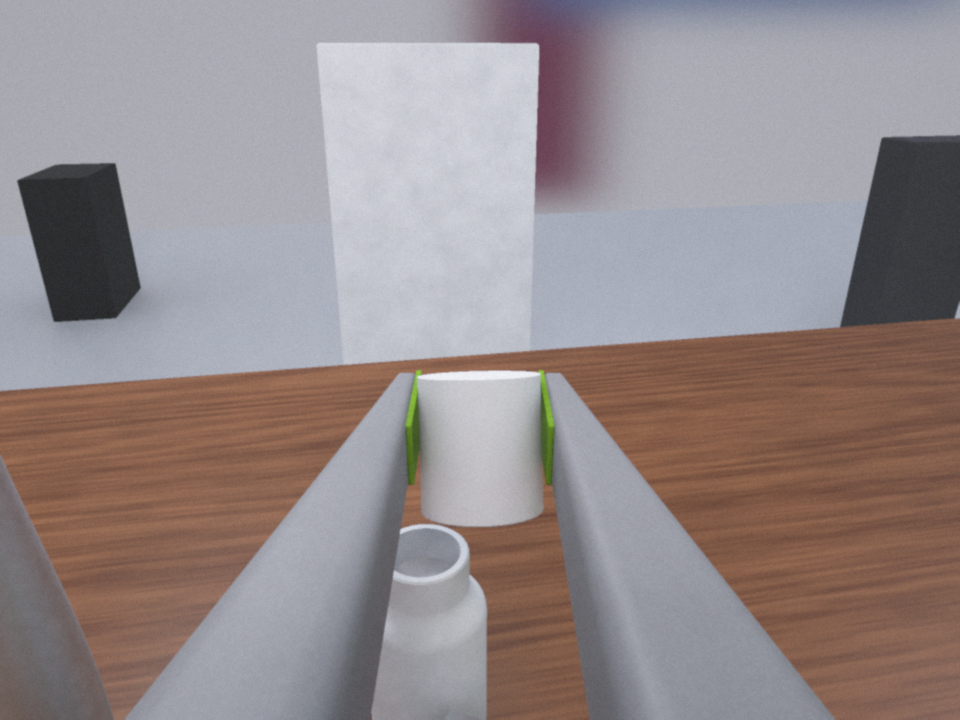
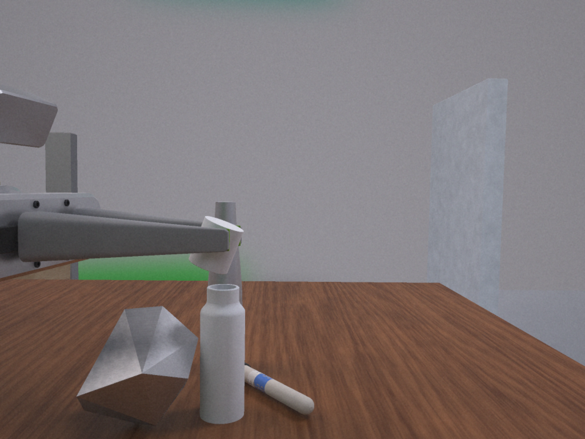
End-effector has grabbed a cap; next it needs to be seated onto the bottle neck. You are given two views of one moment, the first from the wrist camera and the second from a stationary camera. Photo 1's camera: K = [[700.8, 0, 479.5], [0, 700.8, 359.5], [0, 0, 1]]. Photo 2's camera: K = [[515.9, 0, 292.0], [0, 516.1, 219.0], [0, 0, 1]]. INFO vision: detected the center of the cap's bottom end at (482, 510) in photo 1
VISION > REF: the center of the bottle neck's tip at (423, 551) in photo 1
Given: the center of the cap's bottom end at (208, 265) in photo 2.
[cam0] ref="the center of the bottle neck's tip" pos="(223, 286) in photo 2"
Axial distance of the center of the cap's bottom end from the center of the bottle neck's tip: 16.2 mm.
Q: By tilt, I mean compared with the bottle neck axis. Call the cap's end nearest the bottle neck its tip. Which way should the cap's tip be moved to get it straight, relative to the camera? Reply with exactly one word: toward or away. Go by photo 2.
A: toward
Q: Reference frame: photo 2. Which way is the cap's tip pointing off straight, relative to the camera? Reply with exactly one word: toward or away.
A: away
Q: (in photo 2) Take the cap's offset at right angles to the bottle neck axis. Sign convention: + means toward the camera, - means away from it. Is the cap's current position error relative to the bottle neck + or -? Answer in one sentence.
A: The error is +.
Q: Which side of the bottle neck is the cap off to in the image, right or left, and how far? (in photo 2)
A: Left, 10 mm
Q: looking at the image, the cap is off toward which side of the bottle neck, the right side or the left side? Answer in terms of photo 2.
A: the left side
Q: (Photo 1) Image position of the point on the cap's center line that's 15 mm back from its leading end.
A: (480, 442)
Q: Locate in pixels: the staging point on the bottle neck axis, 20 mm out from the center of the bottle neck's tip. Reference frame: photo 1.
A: (420, 479)
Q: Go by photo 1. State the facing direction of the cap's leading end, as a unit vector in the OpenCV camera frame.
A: [0.03, 1.00, 0.05]
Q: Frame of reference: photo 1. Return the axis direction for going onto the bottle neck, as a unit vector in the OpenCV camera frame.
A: [0.00, 0.92, 0.40]
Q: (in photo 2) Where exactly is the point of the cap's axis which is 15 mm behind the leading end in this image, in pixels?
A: (216, 244)
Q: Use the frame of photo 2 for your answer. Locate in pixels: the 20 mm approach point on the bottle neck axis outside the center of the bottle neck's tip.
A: (223, 257)
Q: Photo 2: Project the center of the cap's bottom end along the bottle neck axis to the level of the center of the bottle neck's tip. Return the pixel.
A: (207, 290)
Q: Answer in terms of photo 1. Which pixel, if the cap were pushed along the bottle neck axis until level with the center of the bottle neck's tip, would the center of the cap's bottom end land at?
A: (482, 569)
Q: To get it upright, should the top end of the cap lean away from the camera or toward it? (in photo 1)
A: toward
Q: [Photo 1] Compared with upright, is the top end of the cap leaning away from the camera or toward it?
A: away
